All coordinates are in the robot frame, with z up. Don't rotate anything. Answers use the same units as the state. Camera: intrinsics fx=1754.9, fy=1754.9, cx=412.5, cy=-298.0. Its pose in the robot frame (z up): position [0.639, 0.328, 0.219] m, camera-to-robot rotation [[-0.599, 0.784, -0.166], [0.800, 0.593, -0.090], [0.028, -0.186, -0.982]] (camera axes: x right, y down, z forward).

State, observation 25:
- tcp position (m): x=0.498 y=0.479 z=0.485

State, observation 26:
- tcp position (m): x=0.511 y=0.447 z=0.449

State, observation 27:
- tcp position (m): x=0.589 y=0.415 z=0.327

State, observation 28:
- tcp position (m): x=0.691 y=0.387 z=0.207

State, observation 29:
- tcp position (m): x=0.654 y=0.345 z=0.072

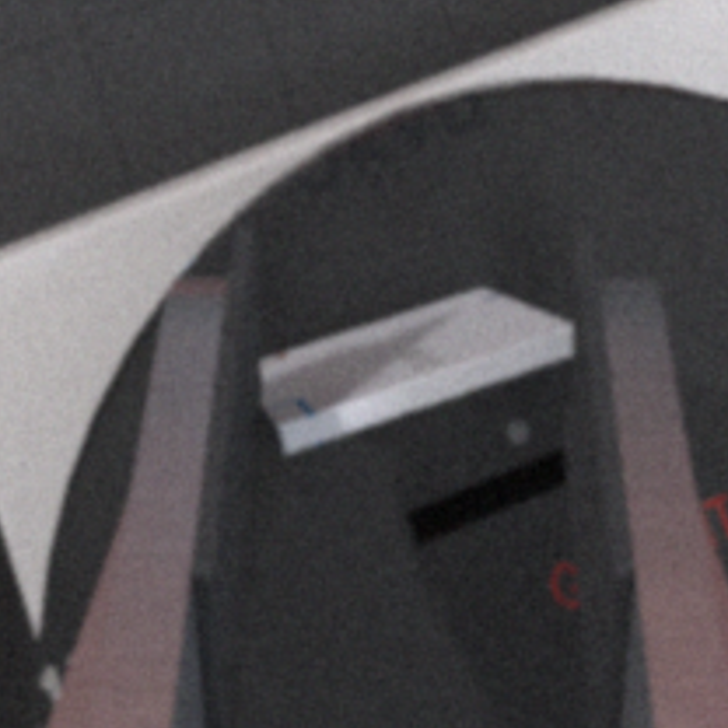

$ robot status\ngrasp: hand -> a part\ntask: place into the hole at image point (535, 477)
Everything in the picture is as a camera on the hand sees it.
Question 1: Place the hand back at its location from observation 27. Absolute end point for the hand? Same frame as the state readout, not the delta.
x=0.589 y=0.415 z=0.327

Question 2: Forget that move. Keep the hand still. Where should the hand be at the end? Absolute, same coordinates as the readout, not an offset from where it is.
x=0.654 y=0.345 z=0.072
